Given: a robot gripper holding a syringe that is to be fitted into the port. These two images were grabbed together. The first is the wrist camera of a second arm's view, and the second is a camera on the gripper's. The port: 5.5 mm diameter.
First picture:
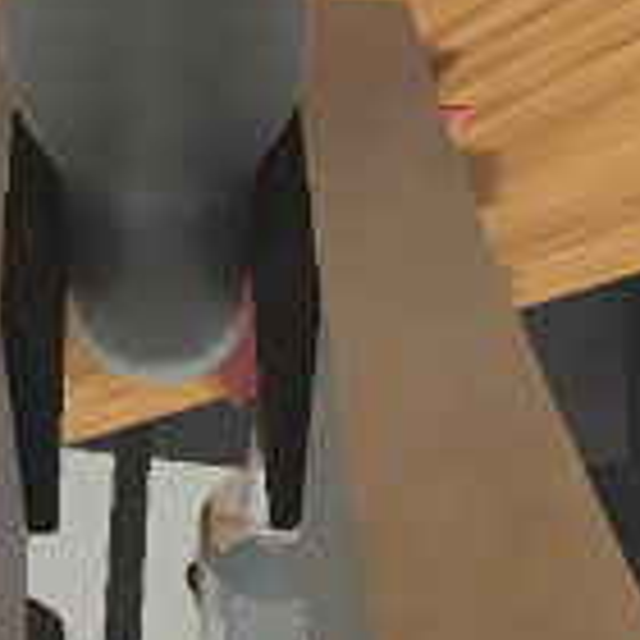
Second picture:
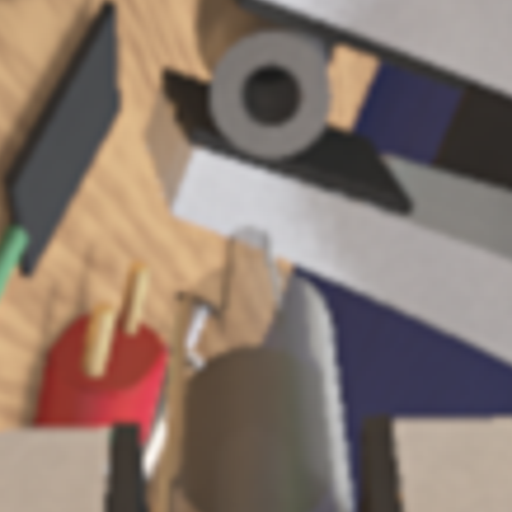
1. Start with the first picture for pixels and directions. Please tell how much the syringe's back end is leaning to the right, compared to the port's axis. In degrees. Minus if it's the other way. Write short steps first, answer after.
Leading end at (280, 433)
30 mm back along its center line: (266, 588)
If it were straight, that would be at (261, 587)
The difference has a component of 4.8 px to the right
At about 11.75 px/mm, that's 4.8 / 11.75 = 0.4 mm
Its back end leans asin(0.4 / 30) = 1° that way, so its leading end points to the left
=> 1
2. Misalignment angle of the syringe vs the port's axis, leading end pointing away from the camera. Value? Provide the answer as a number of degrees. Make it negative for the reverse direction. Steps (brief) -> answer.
Leading end at (280, 433)
30 mm back along its center line: (266, 588)
If it were straight, that would be at (261, 587)
The difference has a component of 0.3 px nearer to the camera
At about 11.26 px/mm, that's 0.3 / 11.26 = 0.0 mm
Its back end leans asin(0.0 / 30) = 0° that way
=> 0
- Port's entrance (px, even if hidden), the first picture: (159, 303)
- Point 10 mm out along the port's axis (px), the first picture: (161, 380)
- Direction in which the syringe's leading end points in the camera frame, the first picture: [-0.01, -0.55, -0.84]
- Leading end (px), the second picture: (249, 249)
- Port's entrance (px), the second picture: (271, 96)
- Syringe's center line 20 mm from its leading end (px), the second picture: (251, 350)
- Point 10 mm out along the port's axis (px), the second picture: (274, 128)
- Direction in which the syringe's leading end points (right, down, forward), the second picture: [-0.03, -0.57, 0.82]
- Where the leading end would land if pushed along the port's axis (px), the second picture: (247, 186)
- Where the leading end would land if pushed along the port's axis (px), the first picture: (296, 314)
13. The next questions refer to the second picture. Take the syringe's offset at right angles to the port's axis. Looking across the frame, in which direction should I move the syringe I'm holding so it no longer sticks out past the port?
To the right.
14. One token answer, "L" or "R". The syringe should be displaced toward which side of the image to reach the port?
R
